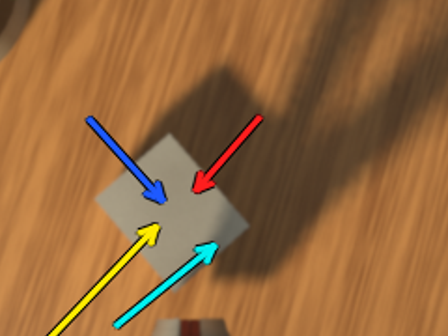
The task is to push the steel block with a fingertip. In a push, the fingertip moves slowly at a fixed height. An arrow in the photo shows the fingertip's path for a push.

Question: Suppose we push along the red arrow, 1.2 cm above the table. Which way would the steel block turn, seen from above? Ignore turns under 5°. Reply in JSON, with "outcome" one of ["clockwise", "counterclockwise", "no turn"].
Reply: {"outcome": "no turn"}
